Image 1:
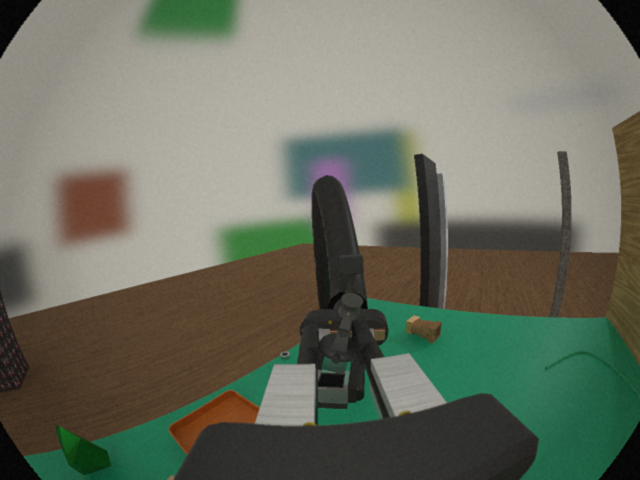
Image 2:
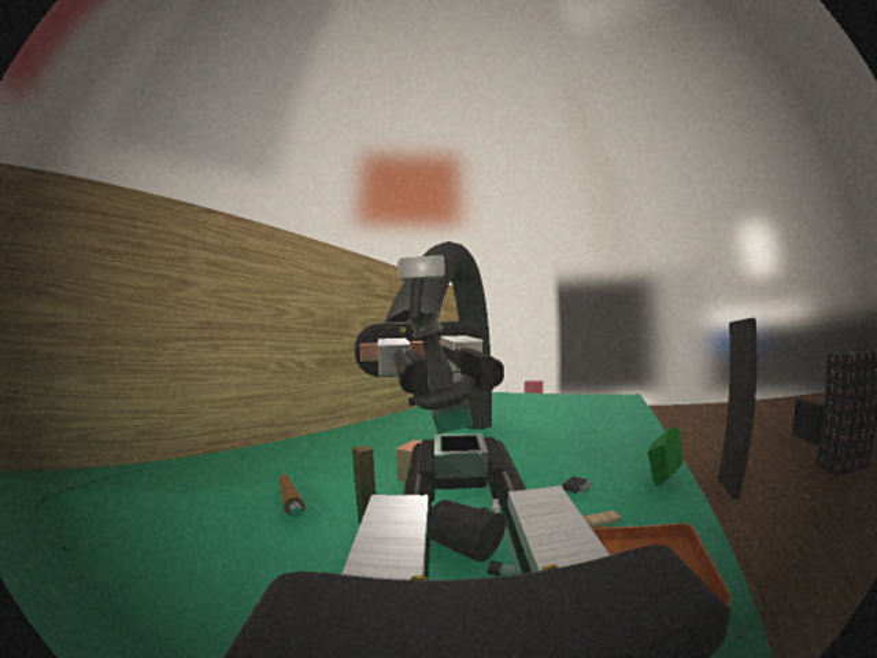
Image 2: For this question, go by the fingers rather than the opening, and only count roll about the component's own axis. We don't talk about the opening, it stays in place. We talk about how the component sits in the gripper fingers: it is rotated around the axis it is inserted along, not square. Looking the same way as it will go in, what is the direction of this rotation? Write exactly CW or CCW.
CW
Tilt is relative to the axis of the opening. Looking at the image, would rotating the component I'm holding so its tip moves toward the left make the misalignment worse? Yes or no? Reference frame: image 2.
No
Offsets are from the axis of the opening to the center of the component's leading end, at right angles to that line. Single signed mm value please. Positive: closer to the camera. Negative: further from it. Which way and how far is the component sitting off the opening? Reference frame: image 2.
3
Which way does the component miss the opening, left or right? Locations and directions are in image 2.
left
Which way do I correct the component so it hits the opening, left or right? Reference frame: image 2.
right
